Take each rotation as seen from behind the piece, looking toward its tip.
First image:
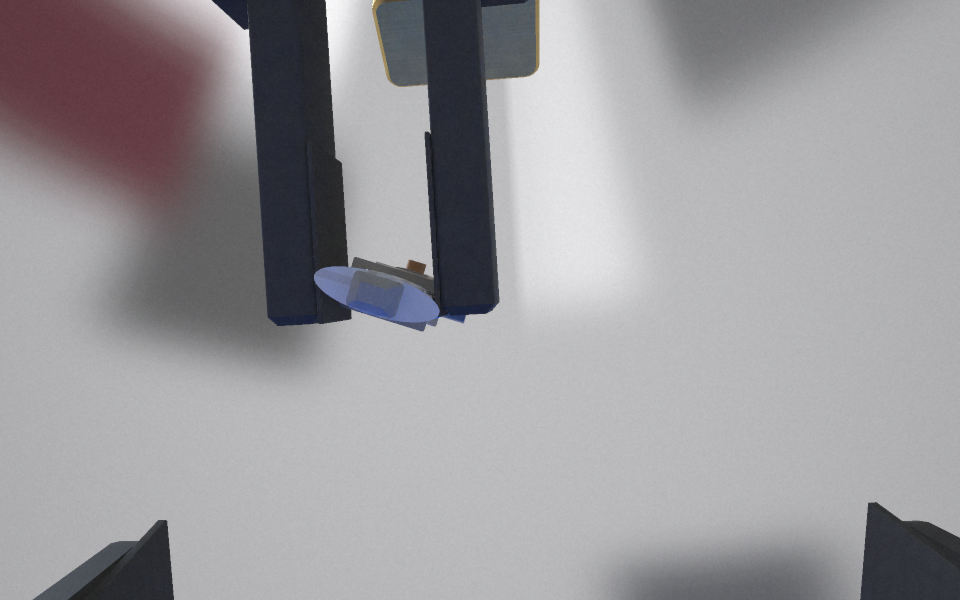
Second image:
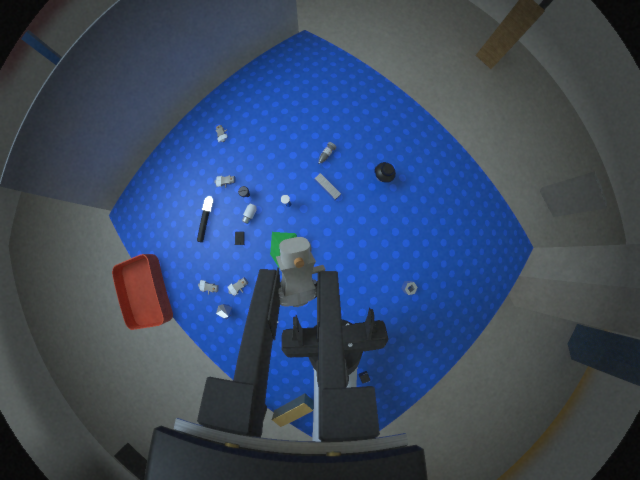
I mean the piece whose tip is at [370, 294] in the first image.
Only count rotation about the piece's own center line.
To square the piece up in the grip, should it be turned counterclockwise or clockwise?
Clockwise
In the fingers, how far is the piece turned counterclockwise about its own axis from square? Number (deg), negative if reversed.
20.5
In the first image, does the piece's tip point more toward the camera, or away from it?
Toward
